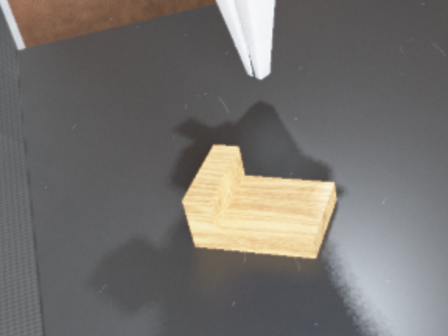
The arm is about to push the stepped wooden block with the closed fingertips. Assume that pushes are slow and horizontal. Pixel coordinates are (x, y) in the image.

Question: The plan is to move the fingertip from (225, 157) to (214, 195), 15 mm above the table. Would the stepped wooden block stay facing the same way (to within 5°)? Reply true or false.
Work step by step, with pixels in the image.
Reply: In the image, it goes mostly down.
The center of mass is at (252, 207).
The push's line passes left of the center of mass.
Pushing down, left of the center of mass, turns it counterclockwise.
Answer: false
